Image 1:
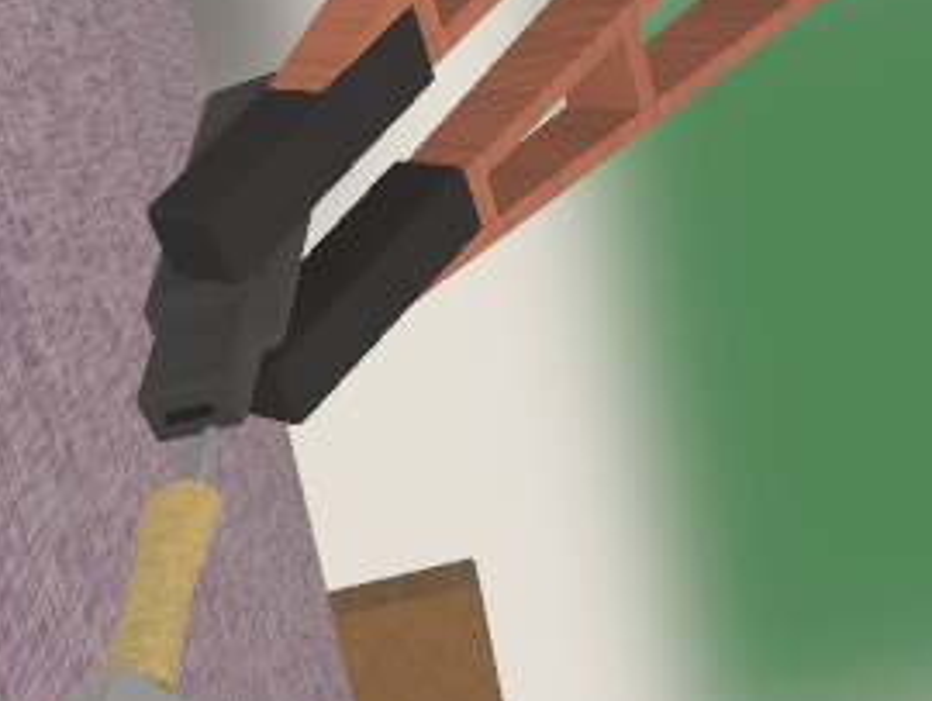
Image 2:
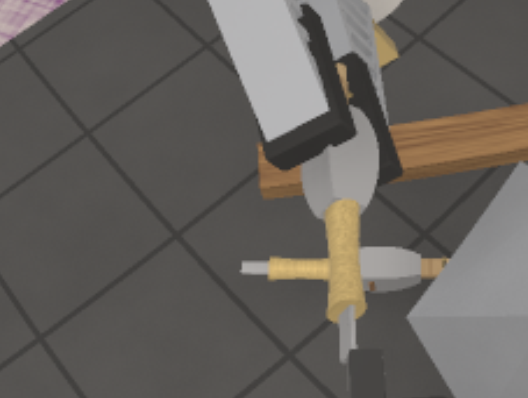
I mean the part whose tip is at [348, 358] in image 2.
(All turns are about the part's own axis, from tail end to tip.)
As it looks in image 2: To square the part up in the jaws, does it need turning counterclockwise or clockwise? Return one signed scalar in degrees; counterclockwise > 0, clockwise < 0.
-32

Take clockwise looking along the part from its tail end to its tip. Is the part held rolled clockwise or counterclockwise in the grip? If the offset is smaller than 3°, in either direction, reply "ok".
Clockwise

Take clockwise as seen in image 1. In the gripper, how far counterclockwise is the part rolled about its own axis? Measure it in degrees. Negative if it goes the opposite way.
-32

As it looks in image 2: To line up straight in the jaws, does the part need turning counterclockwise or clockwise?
Clockwise
